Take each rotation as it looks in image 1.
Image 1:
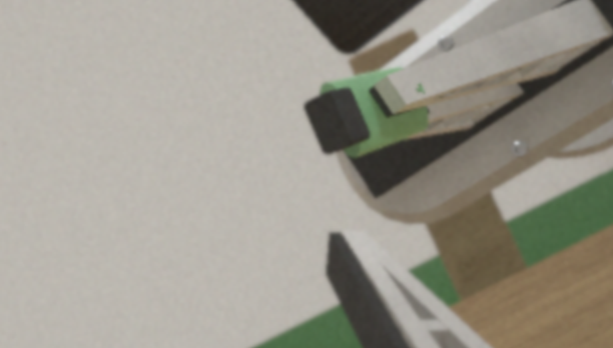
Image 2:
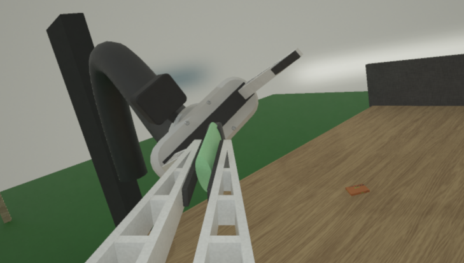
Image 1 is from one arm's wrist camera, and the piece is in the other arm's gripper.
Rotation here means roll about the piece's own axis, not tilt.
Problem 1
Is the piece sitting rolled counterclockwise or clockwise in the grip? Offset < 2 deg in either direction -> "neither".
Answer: clockwise
